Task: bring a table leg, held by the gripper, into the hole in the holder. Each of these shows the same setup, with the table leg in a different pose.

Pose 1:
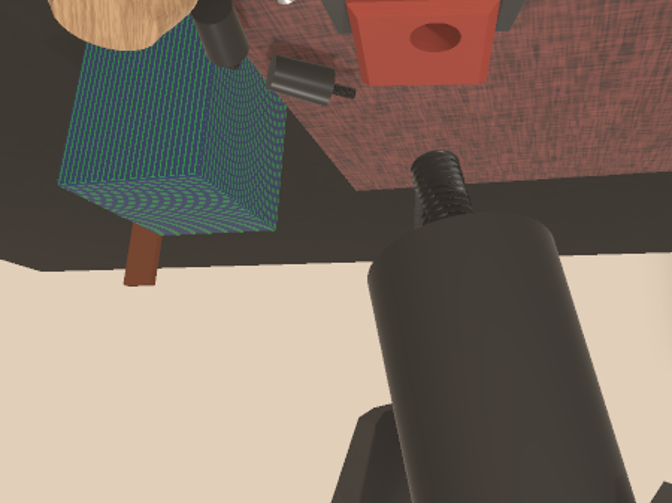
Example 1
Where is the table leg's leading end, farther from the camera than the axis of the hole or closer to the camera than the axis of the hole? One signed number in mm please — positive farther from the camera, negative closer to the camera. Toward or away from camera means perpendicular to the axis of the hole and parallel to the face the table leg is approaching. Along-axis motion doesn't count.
2.4
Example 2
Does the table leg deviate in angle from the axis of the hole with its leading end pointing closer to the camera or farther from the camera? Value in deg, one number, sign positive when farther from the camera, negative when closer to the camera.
17.5
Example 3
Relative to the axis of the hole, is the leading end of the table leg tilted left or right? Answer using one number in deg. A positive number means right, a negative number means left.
-11.4
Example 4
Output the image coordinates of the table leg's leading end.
x=434, y=165
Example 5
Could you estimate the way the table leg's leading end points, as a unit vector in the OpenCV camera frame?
[-0.14, -0.81, 0.57]

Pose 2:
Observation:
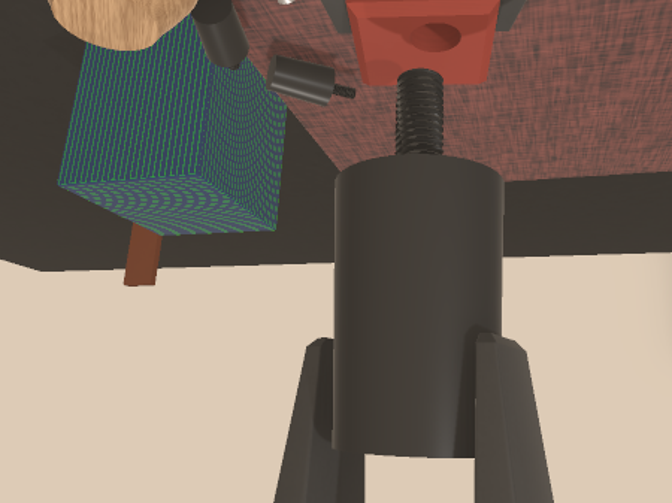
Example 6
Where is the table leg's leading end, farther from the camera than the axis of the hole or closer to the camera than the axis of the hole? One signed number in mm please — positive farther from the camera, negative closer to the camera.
3.4
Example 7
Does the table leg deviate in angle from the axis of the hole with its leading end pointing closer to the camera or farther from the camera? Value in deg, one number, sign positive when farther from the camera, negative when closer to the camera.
0.0
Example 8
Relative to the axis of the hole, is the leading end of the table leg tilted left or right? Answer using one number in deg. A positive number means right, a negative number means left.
0.0
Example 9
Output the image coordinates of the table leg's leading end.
x=420, y=79
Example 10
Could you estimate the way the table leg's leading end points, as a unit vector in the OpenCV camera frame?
[0.04, -0.96, 0.29]

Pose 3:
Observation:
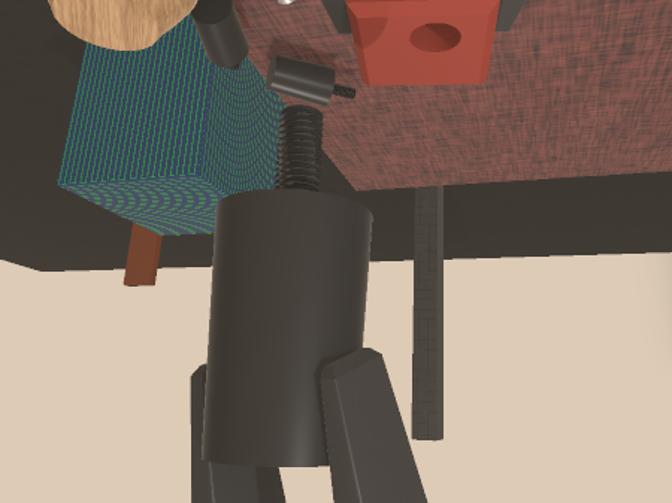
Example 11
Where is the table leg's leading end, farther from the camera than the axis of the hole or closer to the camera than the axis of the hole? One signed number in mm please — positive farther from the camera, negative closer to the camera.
15.7
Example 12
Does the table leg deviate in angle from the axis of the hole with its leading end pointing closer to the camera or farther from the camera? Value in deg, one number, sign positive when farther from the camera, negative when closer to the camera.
-0.1
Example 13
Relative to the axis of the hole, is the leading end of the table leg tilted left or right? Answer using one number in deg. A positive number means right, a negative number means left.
-0.4
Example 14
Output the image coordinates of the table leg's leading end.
x=302, y=114
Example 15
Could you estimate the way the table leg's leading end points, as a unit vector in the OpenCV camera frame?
[0.03, -0.96, 0.28]

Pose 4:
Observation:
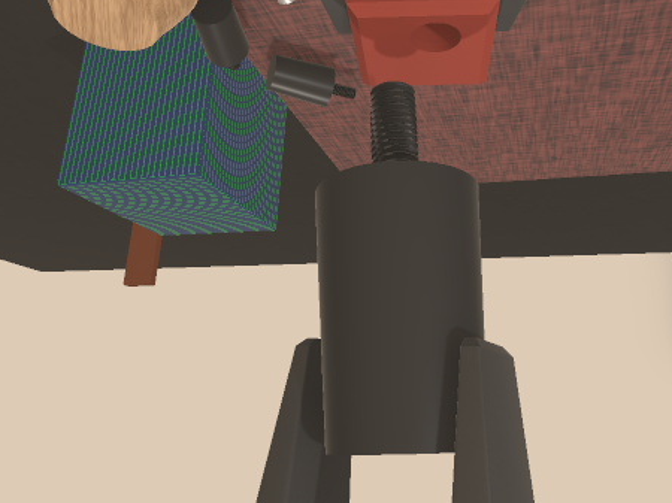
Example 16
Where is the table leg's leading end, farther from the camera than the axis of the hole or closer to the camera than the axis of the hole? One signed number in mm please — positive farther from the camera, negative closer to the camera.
8.1
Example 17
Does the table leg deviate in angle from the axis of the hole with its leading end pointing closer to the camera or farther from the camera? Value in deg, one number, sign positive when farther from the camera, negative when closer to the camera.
2.3
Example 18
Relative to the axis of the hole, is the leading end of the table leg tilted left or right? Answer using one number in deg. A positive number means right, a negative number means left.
-3.5
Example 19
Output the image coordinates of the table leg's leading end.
x=392, y=92
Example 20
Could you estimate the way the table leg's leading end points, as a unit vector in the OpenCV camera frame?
[-0.02, -0.94, 0.33]

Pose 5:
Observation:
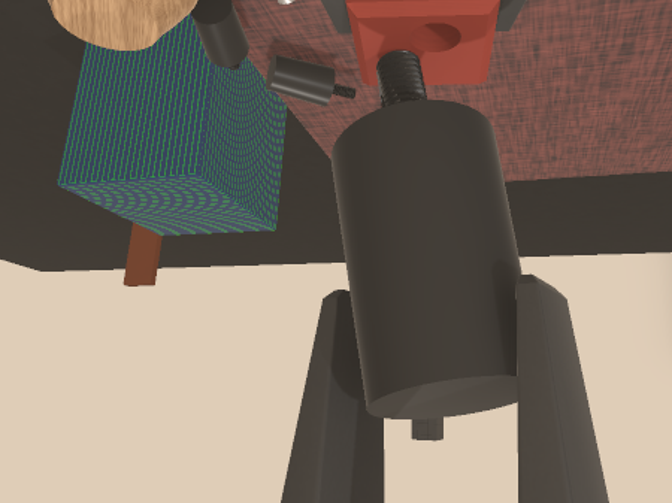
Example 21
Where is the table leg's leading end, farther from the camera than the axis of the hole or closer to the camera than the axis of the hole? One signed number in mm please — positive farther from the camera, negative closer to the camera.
8.2
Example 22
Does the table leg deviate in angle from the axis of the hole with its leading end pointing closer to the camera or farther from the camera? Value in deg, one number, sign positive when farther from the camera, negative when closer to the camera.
11.4
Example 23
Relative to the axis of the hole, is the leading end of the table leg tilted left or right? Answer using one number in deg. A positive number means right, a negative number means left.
-8.8
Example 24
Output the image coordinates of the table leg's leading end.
x=397, y=64
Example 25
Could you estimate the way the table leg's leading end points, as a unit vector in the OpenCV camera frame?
[-0.11, -0.87, 0.47]

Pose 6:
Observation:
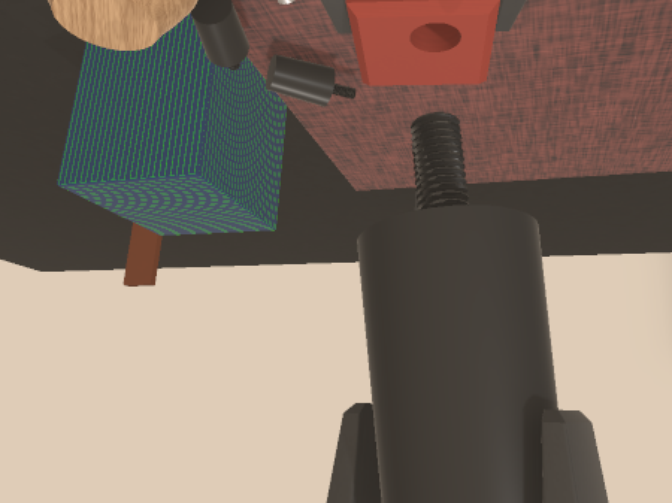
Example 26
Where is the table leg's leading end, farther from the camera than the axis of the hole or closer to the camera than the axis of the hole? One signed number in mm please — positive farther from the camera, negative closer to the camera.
0.0
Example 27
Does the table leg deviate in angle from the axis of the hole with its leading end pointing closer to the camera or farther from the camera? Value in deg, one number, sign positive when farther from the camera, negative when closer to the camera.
2.6
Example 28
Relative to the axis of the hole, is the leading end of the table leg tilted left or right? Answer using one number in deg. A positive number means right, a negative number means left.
-5.4
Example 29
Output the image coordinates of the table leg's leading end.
x=434, y=123
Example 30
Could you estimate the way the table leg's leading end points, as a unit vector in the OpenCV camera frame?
[-0.05, -0.94, 0.34]

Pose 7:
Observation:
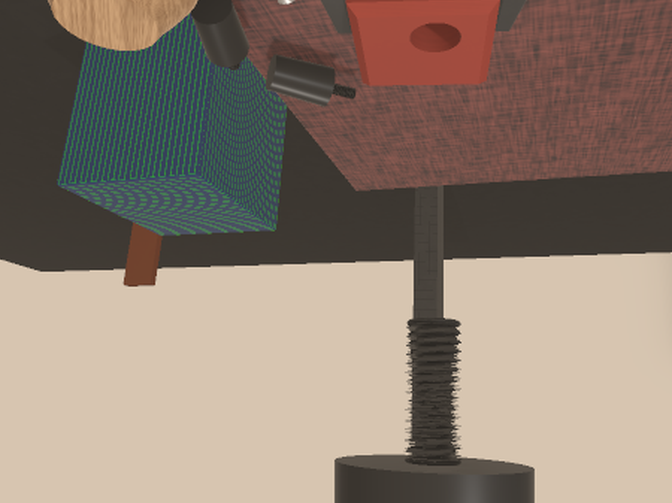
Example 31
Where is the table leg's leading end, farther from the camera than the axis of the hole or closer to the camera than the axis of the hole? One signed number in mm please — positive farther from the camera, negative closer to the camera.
0.0
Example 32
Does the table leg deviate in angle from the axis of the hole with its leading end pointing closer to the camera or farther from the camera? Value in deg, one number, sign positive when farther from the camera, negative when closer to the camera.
0.0
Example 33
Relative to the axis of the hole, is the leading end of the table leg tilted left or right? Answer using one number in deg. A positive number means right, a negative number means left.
0.0
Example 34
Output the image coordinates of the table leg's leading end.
x=433, y=321
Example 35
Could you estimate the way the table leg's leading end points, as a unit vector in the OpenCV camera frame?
[0.04, -0.96, 0.29]

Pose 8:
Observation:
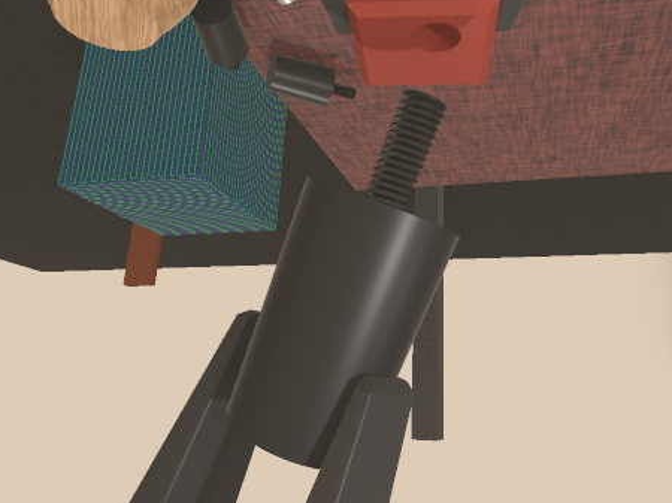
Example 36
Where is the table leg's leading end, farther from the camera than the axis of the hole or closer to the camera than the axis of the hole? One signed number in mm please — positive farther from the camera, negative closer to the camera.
1.9
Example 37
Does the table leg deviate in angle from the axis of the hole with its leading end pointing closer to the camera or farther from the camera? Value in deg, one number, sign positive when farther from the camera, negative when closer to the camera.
-13.8
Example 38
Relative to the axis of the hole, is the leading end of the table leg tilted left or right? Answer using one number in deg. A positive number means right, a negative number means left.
20.8
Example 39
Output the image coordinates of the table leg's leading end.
x=425, y=98
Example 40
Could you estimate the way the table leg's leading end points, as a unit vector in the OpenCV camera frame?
[0.37, -0.93, 0.01]
